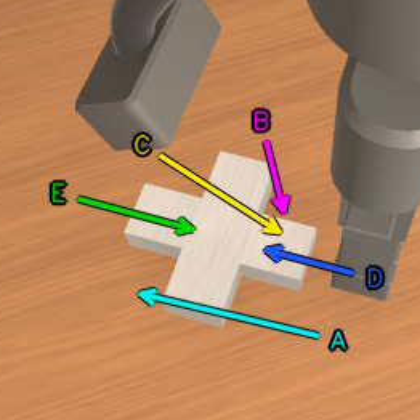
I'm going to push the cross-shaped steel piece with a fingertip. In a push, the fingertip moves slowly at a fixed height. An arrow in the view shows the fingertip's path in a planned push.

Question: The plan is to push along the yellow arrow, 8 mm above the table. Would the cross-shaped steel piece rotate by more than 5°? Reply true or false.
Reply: true
